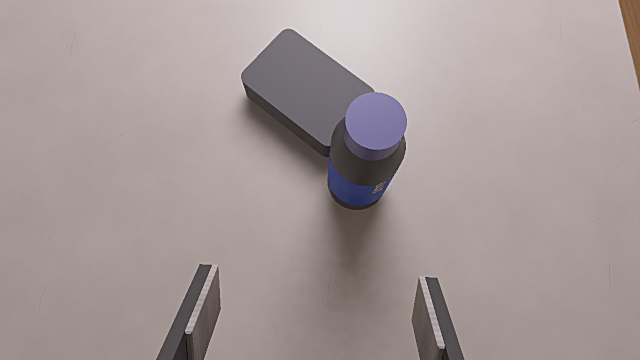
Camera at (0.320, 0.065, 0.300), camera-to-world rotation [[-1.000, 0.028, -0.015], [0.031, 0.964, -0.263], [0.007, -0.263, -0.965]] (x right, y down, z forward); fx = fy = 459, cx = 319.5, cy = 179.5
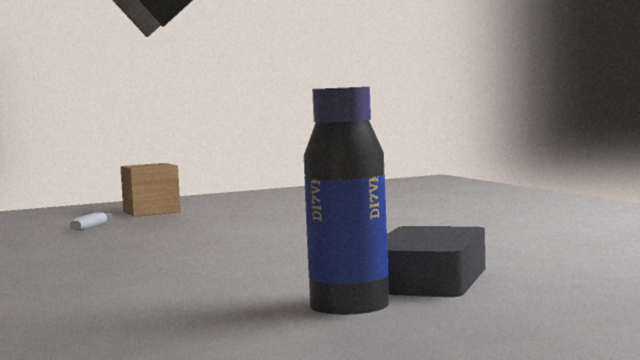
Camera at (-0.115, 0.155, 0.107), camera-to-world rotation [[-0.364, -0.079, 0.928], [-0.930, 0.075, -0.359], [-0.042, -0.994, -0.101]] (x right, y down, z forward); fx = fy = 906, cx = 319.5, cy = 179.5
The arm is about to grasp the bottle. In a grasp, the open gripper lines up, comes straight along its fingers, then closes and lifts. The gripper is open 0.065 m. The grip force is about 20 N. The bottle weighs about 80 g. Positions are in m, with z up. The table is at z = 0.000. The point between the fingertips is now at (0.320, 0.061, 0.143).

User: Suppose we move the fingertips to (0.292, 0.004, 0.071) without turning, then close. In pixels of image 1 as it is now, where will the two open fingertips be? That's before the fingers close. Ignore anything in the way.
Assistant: (304, 178) and (430, 185)

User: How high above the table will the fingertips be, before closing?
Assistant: 0.071 m

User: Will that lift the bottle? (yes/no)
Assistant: no

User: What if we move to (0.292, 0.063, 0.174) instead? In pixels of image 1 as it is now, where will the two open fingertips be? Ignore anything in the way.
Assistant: (301, 288) and (543, 302)

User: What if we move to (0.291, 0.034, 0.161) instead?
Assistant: (303, 193) and (511, 204)
